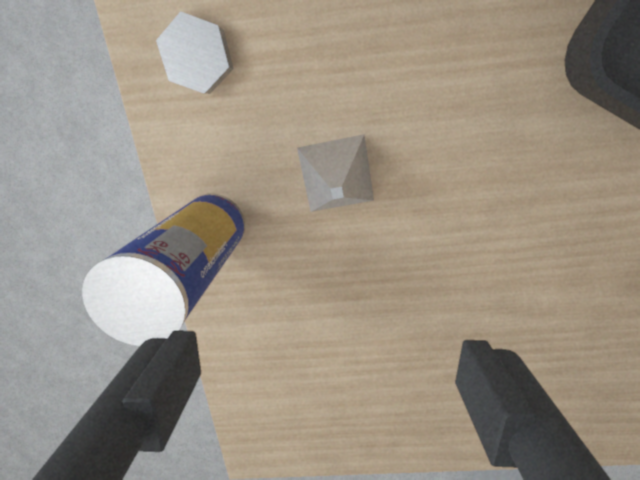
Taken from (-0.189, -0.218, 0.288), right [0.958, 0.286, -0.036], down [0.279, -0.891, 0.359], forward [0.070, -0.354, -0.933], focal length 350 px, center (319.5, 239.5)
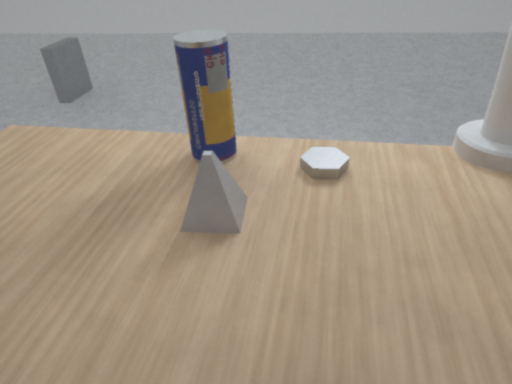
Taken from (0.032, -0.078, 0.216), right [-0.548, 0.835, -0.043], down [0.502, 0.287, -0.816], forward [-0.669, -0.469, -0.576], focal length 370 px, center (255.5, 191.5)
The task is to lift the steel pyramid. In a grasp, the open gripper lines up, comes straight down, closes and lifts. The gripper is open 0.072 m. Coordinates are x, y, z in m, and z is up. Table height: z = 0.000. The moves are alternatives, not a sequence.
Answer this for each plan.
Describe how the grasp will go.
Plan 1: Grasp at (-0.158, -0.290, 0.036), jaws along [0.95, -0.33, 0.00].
It slips out as the fingers close.
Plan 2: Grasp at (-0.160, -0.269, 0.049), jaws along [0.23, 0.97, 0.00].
It slips out as the fingers close.
